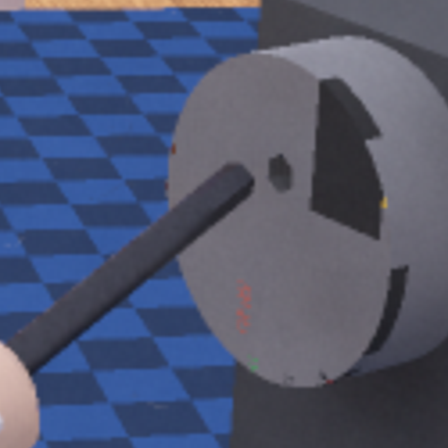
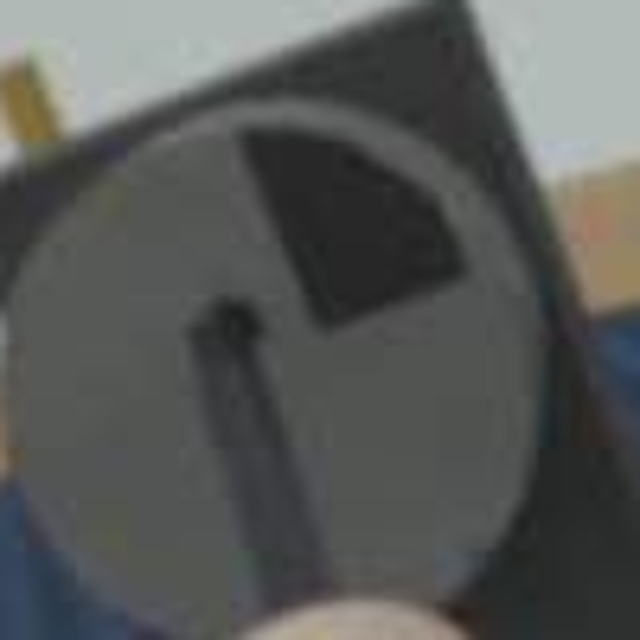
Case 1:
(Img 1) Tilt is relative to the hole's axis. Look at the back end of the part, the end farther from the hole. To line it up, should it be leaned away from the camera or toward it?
Away

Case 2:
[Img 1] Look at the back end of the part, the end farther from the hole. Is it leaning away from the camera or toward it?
Toward it

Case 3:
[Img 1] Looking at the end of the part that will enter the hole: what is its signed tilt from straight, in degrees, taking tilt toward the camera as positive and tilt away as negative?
-4°

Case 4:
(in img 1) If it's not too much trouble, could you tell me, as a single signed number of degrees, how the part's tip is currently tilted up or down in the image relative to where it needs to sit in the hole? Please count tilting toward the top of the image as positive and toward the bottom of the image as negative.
+21°

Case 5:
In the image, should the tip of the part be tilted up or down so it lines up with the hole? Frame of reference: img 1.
down

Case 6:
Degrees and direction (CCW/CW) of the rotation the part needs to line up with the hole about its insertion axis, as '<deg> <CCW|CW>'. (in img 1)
13 CCW

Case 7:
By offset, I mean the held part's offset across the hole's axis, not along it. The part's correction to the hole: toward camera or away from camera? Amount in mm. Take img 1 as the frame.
Away from camera, 1.1 mm.

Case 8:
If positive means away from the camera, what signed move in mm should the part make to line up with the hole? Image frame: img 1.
+1.1 mm
